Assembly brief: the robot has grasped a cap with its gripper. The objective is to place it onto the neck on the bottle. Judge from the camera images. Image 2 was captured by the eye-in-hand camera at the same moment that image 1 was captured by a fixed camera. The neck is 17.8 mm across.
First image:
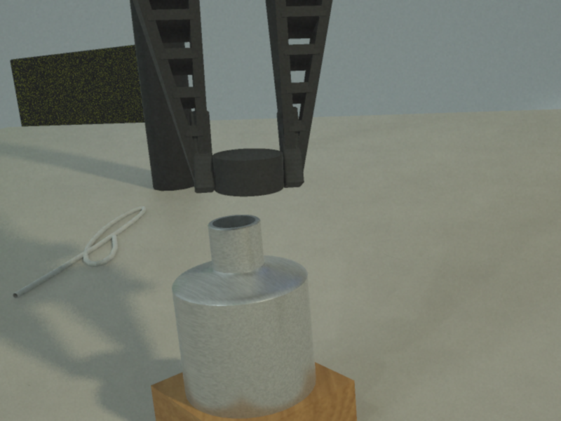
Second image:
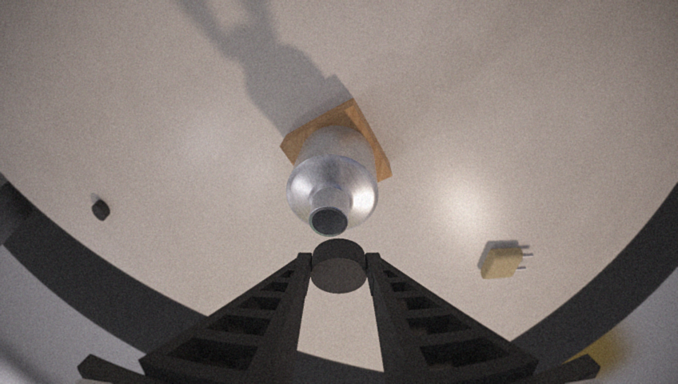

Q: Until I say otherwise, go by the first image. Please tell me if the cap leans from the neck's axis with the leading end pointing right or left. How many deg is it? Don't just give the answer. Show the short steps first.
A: Leading end at (249, 188)
10 mm back along its center line: (247, 158)
If it were straight, that would be at (246, 158)
The difference has a component of 1.8 px right
At about 3.15 px/mm, that's 1.8 / 3.15 = 0.6 mm
Its tail end leans asin(0.6 / 10) = 3° that way, so its leading end points left
=> 3° left

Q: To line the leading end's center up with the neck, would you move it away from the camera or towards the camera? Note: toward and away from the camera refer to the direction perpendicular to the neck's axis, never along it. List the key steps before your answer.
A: The first image: leading end at (249, 188), neck at (233, 221)
The second image: leading end at (338, 257), neck at (328, 222)
Let g be the gap along the axis, d the offset away from the first image's camera, and s the offset to the right in the first image
s ≈ 6.0 mm
In the first image it looks 10.0 mm out along the axis: 0.96 g + 0.27 d = 10.0
In the second image it looks 13.9 mm out along the axis: 0.64 g - 0.77 d - 0.04 s = 13.9
Solving: g = 12.6 mm, d = -7.9 mm
=> Away

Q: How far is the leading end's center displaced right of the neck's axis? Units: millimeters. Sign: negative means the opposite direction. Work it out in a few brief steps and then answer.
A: Leading end at (249, 188), neck at (233, 221)
Gap along the axis ≈ 12.6 mm
Pushed straight on, it lands at (252, 226)
Its miss has a component of 18.3 px right
Scale that way ≈ 3.03 px/mm
Offset = 18.3 / 3.03 = 6.0 mm
=> 6.0

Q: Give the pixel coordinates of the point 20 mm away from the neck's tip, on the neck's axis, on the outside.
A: (227, 163)

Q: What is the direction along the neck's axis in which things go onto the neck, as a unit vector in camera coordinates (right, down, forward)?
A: [0.08, 0.96, 0.26]

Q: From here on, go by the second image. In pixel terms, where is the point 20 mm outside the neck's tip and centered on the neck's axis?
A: (323, 255)

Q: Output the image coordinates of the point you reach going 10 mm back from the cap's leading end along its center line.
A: (338, 274)

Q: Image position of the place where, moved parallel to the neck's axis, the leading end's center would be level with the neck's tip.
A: (340, 237)

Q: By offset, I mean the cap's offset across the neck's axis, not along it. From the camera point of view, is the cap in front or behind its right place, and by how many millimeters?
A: Behind, 7.9 mm

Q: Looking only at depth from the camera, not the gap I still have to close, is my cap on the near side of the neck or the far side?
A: It's on the far side.

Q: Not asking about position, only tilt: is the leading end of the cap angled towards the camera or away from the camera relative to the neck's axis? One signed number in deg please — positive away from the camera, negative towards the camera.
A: 0

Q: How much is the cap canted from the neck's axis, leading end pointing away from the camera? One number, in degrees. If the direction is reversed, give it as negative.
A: 0
